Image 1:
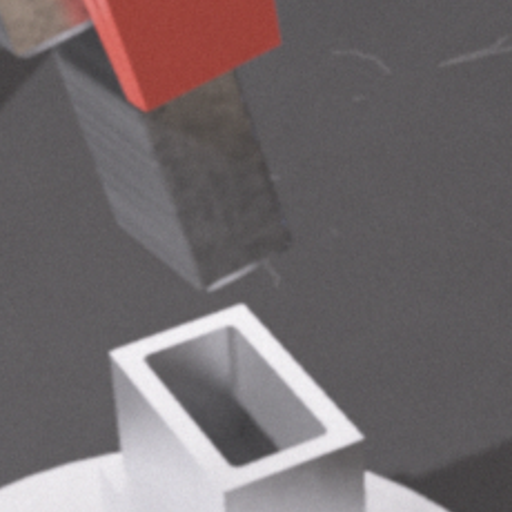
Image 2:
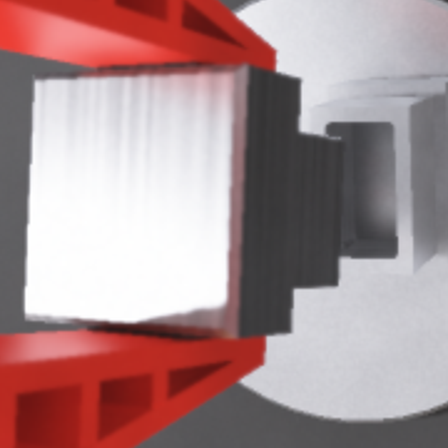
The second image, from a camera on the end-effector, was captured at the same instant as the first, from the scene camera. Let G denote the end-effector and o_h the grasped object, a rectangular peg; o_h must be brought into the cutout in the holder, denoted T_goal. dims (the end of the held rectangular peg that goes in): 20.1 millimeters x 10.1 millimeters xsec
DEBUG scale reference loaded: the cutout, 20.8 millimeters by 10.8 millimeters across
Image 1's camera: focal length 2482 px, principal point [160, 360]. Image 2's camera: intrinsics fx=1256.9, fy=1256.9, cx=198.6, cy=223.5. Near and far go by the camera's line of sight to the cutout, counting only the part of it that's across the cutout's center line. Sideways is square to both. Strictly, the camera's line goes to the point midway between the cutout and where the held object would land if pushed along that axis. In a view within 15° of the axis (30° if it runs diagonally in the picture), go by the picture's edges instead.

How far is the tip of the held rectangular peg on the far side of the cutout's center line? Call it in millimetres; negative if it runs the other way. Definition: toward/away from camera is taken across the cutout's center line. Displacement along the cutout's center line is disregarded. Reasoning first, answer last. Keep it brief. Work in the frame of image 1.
Image 1: tip at [206, 241], cutout at [233, 393]
Image 2: tip at [312, 212], cutout at [361, 190]
Let g be the gap along the axis, d the offset away from image 1's camera, and s the offset to the right in image 1
s ≈ -1.4 mm
In image 1 it looks 14.5 mm out along the axis: 0.78 g + 0.63 d = 14.5
In image 2 it looks 7.2 mm out along the axis: 0.31 g - 0.77 d - 0.56 s = 7.2
Solving: g = 19.1 mm, d = -0.6 mm
Answer: -0.6
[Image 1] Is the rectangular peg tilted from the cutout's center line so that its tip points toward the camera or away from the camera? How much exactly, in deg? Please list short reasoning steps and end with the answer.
If it were straight, the rectangular peg would be seen about 55° from end-on
It's seen about 63° from end-on
Its tail end leans 63 - 55 = 8° away from the camera, so its tip points toward the camera
Answer: 8° toward
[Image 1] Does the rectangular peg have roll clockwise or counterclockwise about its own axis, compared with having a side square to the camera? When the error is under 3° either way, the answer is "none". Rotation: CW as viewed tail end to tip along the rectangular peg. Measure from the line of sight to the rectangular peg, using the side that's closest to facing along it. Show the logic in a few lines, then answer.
Across its tip, its midline runs from [167, 261] to [244, 221]
Square to the camera, that would run from [163, 257] to [248, 226]
So it's rolled about 16° counterclockwise
Answer: Counterclockwise
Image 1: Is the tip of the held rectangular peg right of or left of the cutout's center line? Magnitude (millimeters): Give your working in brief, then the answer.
Tip at [206, 241], cutout at [233, 393]
Gap along the axis ≈ 19.1 mm
Pushed straight in, it lands at [219, 399]
Its miss has a component of 14.2 px left
Scale that way ≈ 10.08 px/mm
Offset = 14.2 / 10.08 = 1.4 mm
Answer: 1.4 mm left
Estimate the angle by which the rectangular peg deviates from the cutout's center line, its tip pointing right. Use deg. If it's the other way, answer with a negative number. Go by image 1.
13
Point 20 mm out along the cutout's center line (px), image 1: [220, 229]
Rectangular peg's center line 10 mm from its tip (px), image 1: [173, 151]
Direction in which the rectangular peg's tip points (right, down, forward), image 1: [0.31, 0.81, 0.49]
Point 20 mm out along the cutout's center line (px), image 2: [321, 214]
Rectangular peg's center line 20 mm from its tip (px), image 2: [238, 207]
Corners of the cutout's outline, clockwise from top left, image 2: [324, 122], [394, 121], [398, 259], [329, 257]
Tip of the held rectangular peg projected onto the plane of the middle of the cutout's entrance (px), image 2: [351, 190]
